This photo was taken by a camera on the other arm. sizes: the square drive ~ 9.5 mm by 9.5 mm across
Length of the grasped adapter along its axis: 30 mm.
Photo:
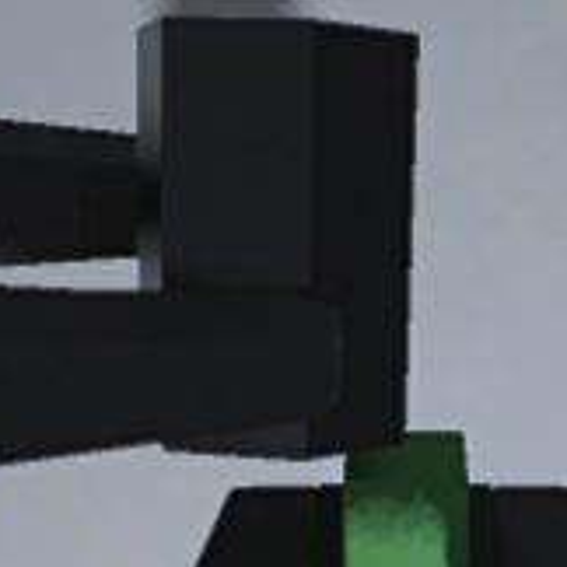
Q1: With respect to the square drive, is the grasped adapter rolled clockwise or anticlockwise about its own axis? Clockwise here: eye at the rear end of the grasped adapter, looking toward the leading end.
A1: Clockwise
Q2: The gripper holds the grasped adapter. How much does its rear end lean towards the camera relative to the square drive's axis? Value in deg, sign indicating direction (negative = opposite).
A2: -13.4
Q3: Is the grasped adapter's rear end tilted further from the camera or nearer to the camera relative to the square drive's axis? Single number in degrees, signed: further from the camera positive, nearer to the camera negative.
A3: 13.4
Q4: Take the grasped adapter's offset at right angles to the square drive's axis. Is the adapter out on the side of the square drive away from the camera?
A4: No
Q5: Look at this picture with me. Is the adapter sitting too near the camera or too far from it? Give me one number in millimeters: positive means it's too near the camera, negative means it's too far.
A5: +1.1 mm
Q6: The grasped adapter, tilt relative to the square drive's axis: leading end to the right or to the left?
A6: Left
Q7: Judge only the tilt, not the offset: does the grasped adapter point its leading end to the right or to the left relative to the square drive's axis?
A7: Left
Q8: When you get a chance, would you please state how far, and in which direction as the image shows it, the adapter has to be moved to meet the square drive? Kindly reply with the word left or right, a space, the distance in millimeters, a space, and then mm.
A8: right 10.3 mm
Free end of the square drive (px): (405, 455)
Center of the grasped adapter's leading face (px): (270, 436)
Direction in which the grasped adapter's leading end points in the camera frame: [-0.03, 0.98, 0.21]
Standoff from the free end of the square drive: 2.3 mm
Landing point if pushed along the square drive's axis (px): (271, 463)
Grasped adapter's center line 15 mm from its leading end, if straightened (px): (261, 244)
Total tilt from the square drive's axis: 13.6°
